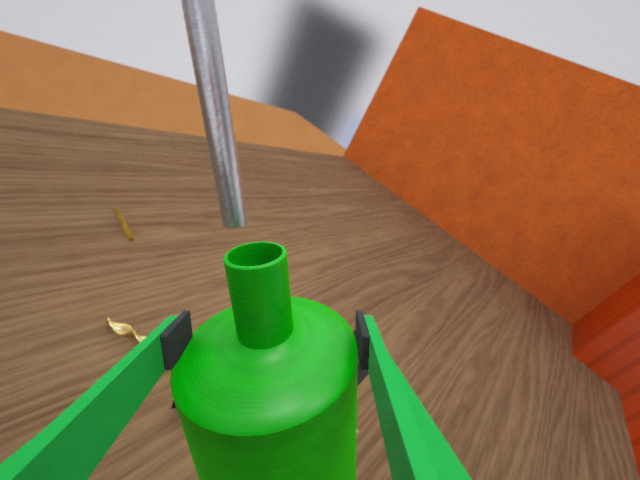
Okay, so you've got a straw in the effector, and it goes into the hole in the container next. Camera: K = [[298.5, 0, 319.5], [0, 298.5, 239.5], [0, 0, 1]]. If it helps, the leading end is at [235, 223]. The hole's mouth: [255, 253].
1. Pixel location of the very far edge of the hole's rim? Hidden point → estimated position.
[253, 243]
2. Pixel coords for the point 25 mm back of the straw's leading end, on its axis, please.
[223, 155]
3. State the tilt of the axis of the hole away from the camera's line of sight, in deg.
65.7
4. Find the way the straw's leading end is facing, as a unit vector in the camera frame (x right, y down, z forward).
[0.04, 0.91, 0.41]
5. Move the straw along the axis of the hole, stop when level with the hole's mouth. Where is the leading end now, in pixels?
[237, 235]
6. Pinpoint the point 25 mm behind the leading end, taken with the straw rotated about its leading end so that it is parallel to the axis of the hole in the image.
[224, 154]
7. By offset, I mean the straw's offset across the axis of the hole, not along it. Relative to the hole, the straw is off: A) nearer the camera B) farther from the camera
B
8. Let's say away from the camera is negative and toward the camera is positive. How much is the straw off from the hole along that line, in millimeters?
-19.4 mm
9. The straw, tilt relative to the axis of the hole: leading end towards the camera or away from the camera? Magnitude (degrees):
1.5° away
